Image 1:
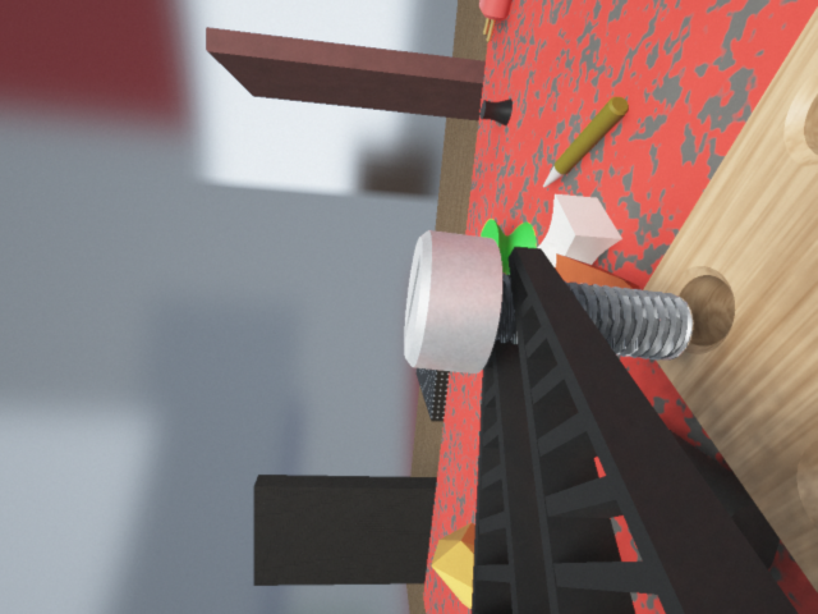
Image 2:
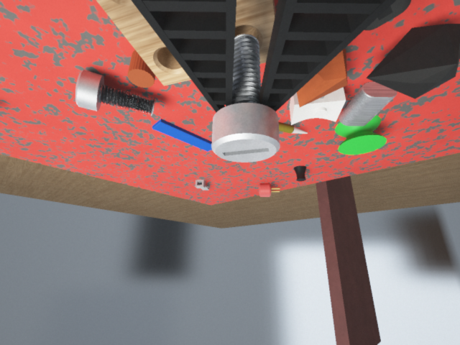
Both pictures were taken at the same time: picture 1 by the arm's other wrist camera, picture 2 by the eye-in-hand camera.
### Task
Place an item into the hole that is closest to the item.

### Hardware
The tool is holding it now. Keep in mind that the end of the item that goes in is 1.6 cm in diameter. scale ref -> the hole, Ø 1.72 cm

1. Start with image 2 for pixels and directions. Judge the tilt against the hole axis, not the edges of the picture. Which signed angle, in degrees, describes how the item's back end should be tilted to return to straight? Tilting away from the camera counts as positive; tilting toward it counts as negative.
-3.8°
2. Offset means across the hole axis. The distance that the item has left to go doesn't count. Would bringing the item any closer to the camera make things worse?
Yes
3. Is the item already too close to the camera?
Yes
